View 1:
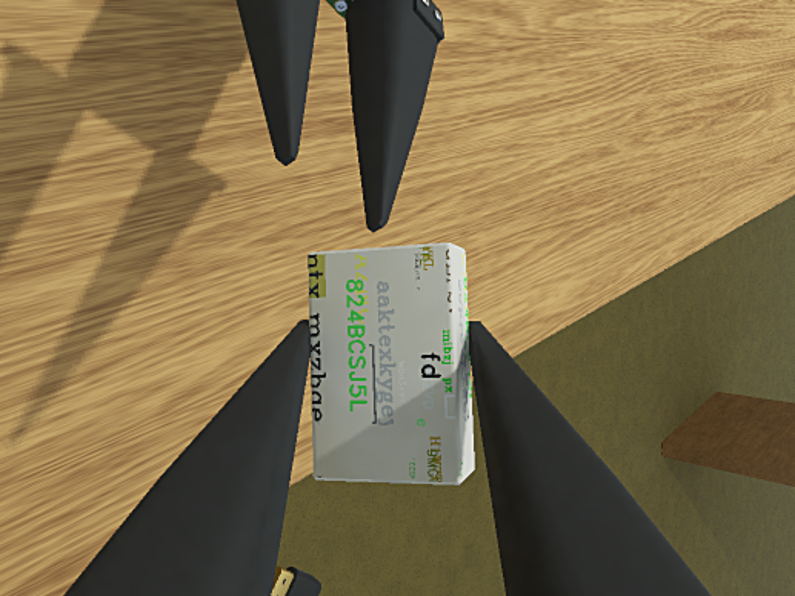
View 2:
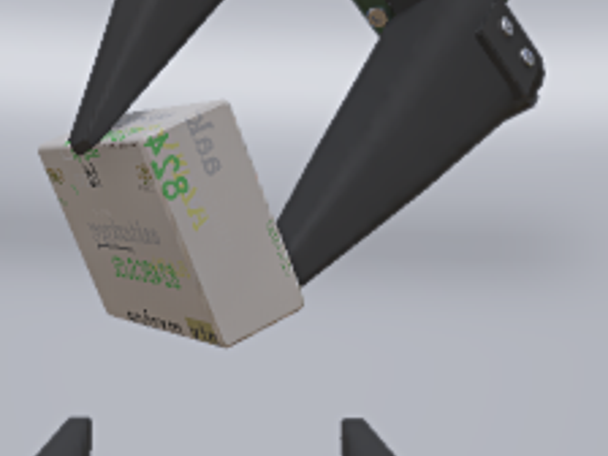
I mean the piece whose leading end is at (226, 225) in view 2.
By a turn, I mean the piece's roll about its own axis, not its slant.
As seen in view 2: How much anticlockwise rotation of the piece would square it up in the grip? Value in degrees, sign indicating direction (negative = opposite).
18
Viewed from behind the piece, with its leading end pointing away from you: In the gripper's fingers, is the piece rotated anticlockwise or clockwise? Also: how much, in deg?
anticlockwise, 18 degrees
